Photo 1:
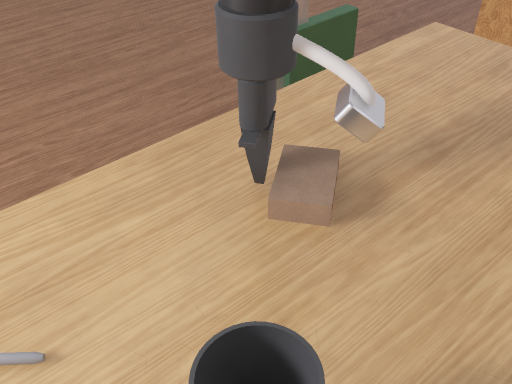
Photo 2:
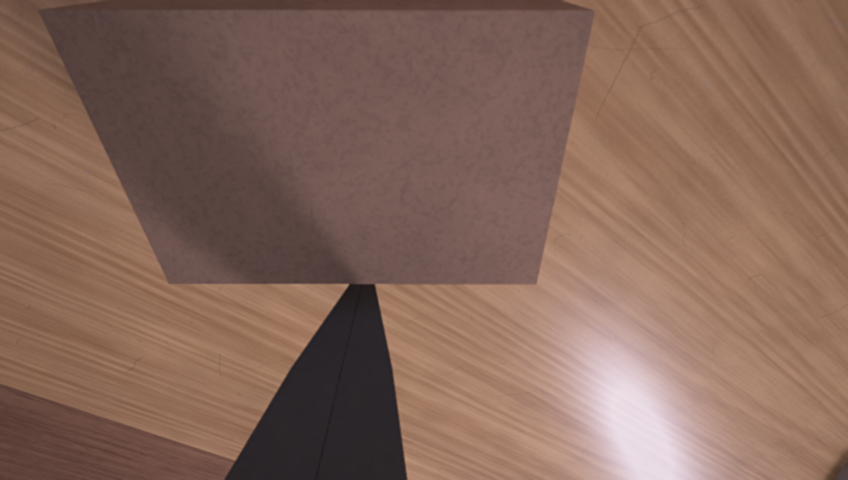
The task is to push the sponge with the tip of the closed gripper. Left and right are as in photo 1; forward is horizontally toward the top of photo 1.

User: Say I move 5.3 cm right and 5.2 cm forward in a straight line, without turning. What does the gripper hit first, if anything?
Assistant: The sponge
